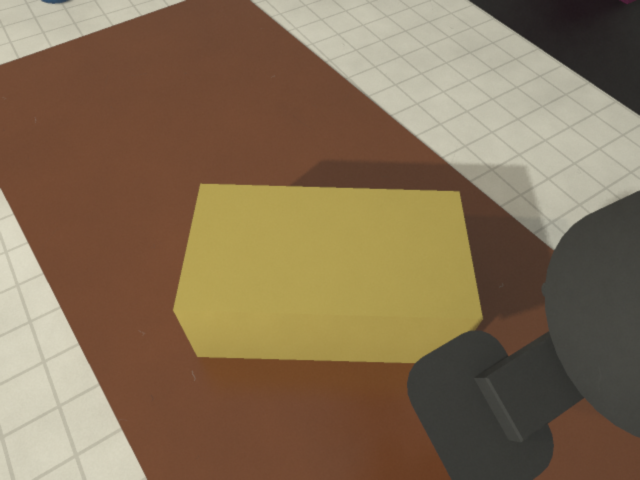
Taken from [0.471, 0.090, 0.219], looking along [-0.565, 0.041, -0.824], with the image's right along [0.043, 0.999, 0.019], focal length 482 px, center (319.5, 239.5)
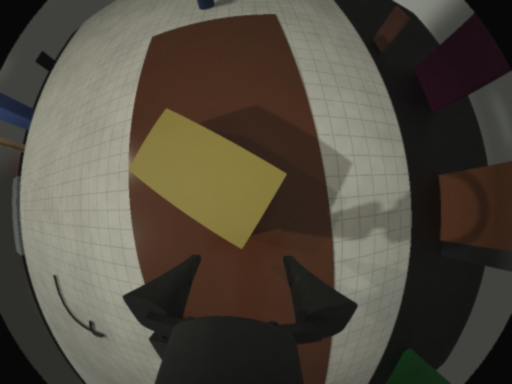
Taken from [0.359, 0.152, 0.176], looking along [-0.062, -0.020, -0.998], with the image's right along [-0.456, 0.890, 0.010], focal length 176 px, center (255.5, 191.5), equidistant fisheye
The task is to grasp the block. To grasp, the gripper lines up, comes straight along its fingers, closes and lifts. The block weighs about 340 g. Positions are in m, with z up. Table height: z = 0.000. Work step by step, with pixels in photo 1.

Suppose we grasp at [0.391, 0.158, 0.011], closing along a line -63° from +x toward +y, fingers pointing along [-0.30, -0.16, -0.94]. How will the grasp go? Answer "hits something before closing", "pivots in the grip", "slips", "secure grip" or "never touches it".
Open fingertips: [393, 384] and [504, 318]
Their height above the table: 0.011 m
Way in: clear.
The fingers overlap it by 0.016 m from their tips.
They meet a corner or a slope.
That's too steep for friction to hold.
Answer: slips
